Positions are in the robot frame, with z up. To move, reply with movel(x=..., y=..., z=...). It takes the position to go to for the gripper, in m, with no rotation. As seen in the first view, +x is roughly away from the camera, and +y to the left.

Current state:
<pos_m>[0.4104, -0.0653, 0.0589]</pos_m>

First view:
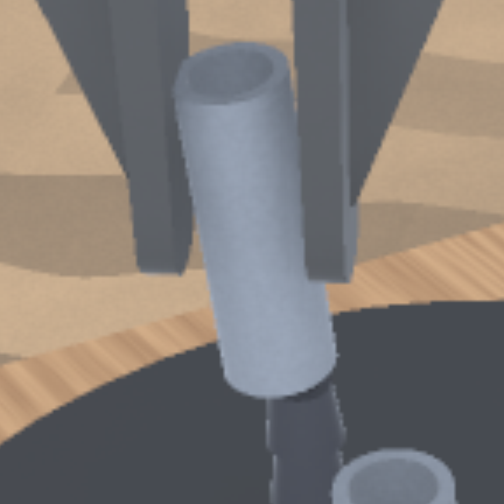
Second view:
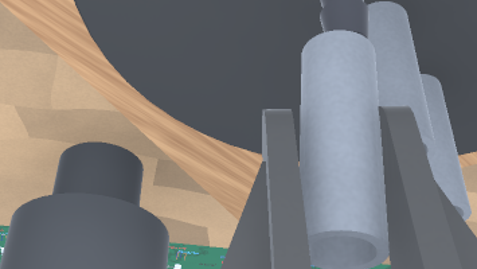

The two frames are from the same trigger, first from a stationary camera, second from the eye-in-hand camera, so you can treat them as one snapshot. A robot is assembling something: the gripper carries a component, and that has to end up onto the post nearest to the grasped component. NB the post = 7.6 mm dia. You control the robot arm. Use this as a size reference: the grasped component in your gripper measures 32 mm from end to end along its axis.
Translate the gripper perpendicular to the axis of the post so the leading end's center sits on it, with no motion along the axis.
movel(x=0.4102, y=-0.0670, z=0.0589)
